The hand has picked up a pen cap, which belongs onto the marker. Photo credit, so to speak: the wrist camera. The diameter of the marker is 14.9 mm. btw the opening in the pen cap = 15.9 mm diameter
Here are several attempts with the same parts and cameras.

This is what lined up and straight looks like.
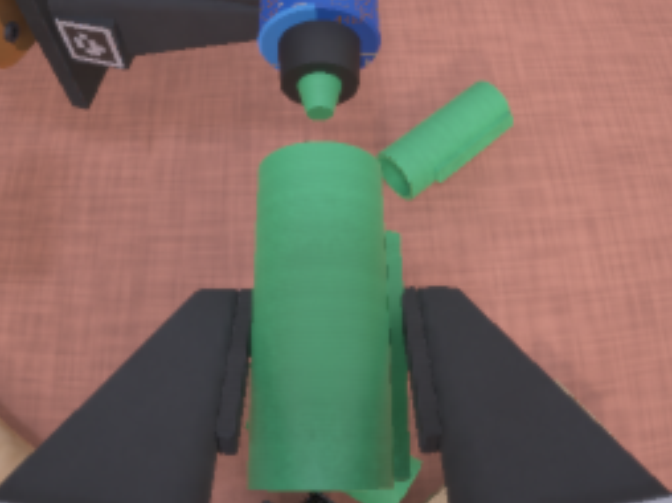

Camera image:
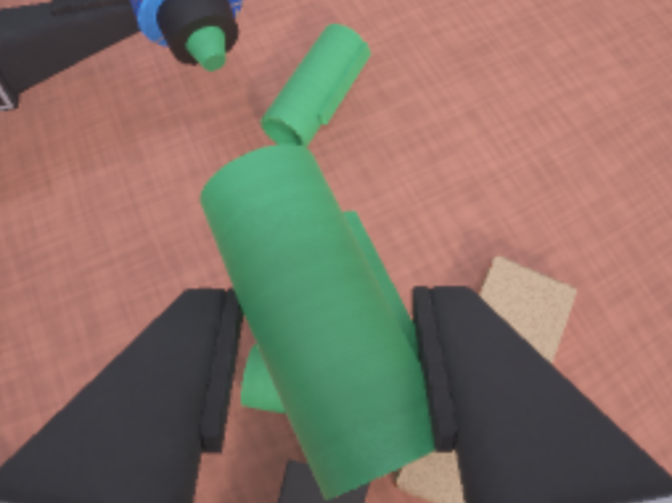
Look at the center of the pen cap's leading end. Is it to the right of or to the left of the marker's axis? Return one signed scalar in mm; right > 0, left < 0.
-1.1
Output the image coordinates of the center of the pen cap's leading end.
(257,180)
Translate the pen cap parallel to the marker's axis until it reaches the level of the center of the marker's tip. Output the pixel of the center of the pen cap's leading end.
(204,54)
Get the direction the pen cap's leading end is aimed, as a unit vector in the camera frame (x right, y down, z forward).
[-0.40, -0.77, 0.50]
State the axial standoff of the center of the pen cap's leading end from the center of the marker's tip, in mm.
27.3

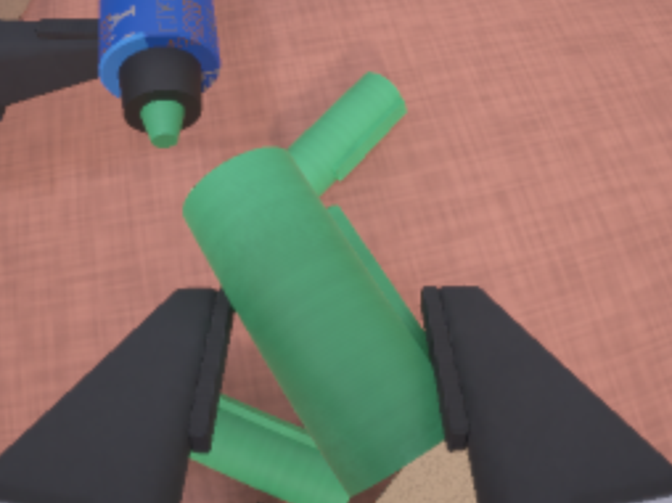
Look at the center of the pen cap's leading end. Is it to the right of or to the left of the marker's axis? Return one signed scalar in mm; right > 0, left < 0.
10.7
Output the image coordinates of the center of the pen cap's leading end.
(237,186)
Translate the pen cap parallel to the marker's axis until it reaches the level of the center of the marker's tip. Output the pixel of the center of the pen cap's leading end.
(229,129)
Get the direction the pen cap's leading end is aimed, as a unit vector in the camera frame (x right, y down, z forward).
[-0.52, -0.74, 0.44]
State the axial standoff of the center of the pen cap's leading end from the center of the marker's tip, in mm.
10.5

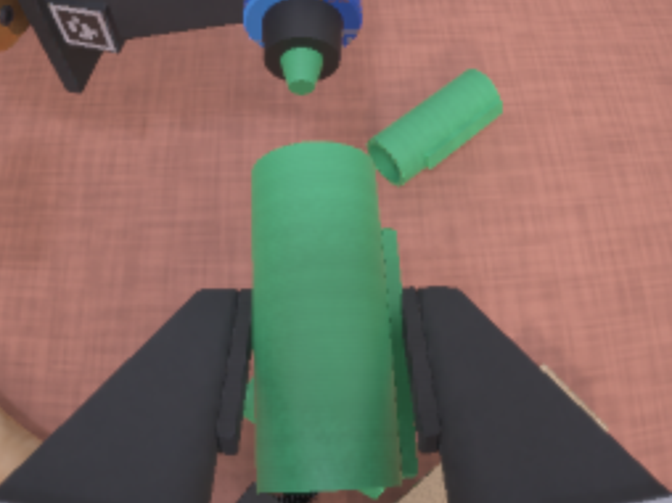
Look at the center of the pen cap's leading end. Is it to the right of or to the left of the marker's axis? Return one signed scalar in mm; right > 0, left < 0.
2.0
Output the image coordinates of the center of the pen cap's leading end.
(313,171)
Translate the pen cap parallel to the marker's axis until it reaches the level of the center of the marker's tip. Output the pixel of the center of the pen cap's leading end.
(313,87)
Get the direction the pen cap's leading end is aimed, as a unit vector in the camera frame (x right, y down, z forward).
[-0.05, -0.85, 0.52]
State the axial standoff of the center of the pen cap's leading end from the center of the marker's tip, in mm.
15.9

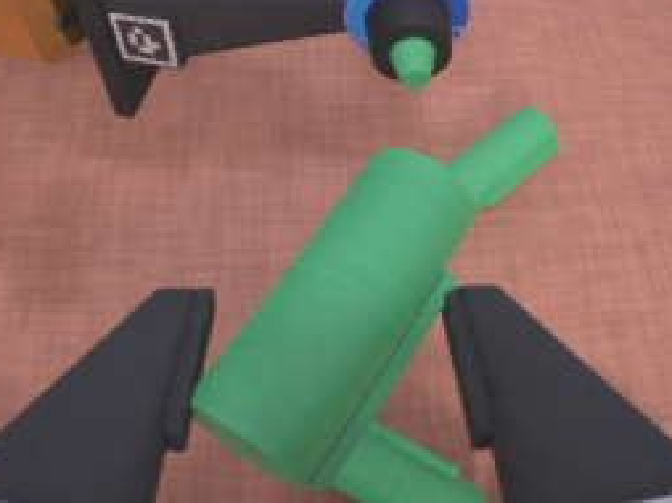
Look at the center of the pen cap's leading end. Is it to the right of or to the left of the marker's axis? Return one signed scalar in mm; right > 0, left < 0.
-1.3
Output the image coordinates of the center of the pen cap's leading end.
(420,191)
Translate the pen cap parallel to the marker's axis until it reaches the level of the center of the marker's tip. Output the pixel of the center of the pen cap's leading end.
(413,126)
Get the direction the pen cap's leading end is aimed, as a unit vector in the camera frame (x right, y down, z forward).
[0.54, -0.64, 0.54]
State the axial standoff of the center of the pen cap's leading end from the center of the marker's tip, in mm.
13.1

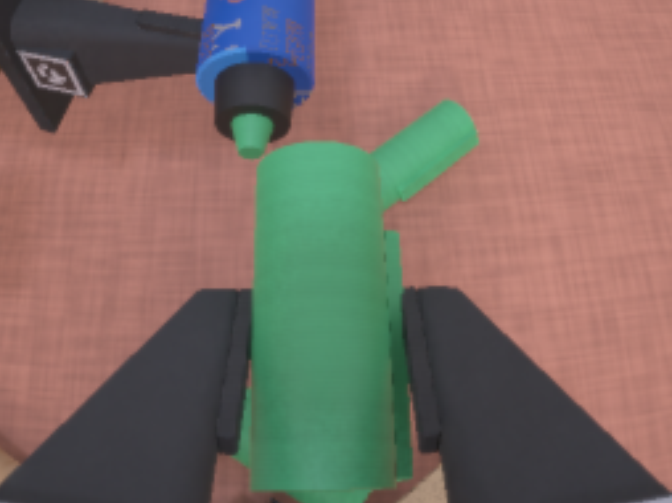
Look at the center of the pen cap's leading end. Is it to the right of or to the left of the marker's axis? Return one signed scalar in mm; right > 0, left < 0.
11.1
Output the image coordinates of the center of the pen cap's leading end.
(318,171)
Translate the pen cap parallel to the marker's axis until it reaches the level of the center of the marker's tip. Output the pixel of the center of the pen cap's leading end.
(318,131)
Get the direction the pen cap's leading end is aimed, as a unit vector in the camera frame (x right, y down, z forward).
[-0.01, -0.85, 0.53]
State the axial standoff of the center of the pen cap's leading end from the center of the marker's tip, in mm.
7.2
